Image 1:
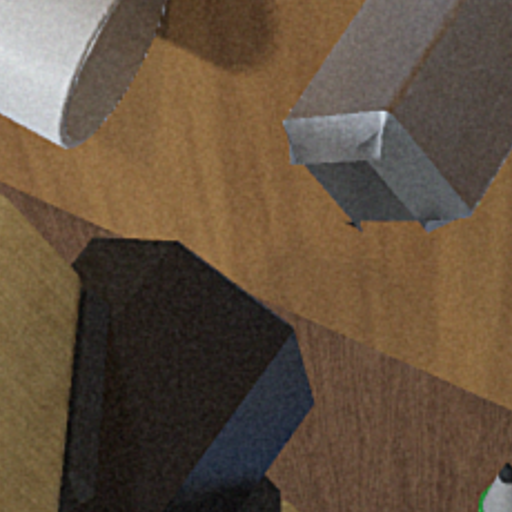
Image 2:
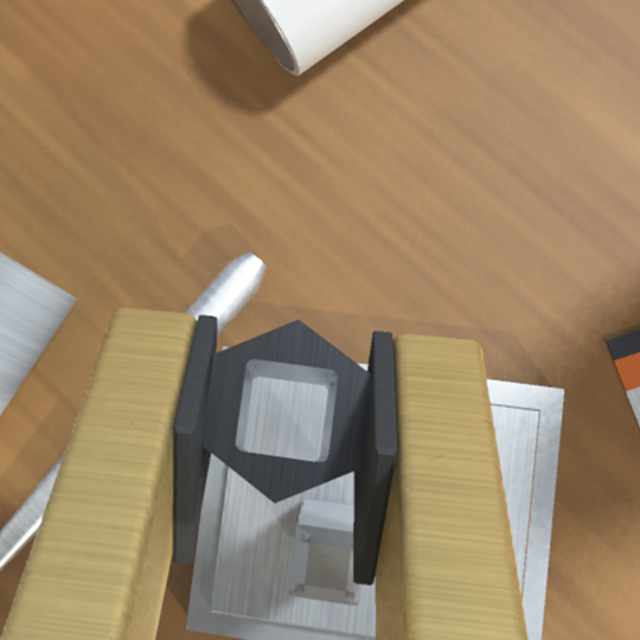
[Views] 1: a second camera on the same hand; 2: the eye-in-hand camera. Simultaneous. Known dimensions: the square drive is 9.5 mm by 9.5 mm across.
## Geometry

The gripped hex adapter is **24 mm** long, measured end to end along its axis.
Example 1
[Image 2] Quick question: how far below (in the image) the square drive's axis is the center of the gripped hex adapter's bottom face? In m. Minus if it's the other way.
-0.019
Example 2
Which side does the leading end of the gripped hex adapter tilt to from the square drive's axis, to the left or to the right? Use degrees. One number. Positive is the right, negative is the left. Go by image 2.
-2.3
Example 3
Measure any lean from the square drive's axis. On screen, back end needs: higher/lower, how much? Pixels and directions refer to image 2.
Lower, 2.0°
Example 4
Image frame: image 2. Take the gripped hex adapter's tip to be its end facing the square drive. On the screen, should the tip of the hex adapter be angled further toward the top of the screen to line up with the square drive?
Yes
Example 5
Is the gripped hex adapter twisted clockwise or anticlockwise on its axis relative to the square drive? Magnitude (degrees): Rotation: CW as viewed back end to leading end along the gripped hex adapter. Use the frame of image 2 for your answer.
0.4° clockwise
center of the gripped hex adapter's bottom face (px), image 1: (205, 316)
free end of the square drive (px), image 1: (359, 192)
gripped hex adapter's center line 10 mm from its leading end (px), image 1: (125, 422)
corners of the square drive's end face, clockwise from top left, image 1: (280, 152), (369, 146), (441, 232), (350, 233)
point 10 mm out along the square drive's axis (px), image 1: (277, 318)
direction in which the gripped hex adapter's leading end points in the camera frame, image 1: [0.61, -0.75, 0.28]
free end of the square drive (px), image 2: (327, 566)
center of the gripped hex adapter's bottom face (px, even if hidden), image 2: (286, 418)
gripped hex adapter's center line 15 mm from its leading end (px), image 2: (286, 413)
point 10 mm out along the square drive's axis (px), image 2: (328, 578)
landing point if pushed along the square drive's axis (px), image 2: (287, 418)
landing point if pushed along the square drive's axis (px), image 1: (236, 269)
